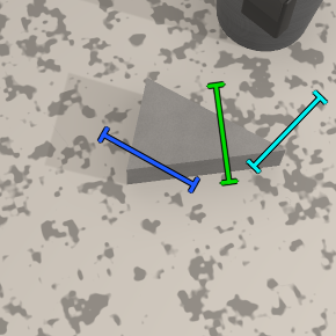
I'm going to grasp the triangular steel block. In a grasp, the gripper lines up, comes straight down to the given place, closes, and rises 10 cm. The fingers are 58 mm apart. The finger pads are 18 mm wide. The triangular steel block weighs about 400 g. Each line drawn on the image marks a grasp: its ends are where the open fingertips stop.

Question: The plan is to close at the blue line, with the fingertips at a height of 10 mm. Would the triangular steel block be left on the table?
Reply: Yes.
